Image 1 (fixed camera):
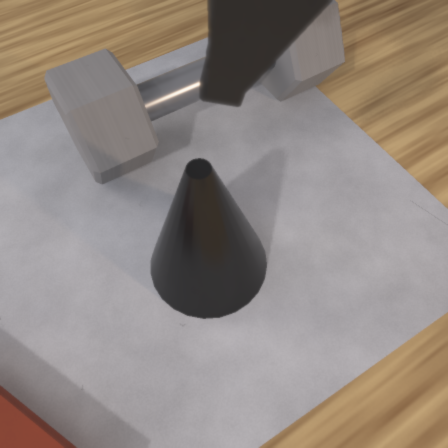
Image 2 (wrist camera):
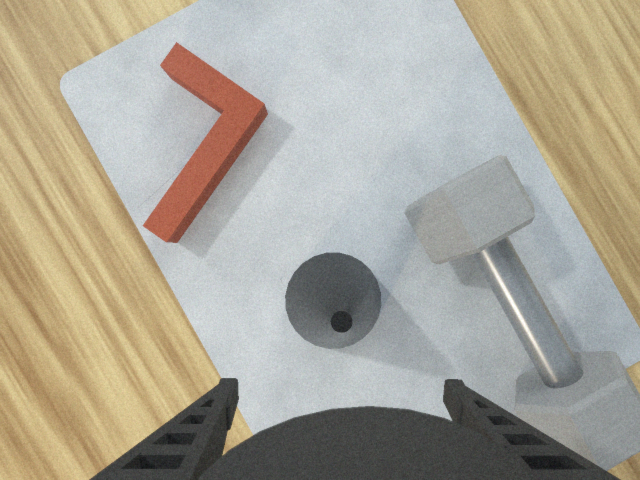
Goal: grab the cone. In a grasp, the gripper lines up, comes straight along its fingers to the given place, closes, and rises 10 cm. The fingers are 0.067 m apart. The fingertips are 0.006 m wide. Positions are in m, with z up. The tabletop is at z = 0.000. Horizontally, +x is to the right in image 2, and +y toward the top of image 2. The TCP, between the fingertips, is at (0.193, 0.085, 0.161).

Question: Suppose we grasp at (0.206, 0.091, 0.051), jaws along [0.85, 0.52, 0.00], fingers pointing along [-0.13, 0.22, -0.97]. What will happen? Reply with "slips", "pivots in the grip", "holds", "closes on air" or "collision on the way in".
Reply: holds
